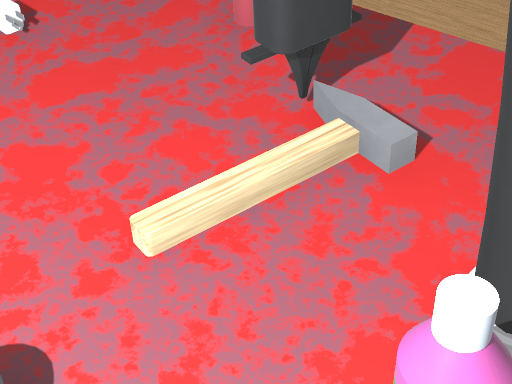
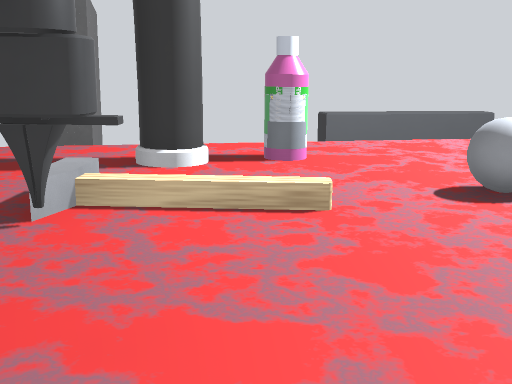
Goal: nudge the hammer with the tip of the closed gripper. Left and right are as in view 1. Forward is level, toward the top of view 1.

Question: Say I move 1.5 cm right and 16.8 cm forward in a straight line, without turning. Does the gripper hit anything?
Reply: No
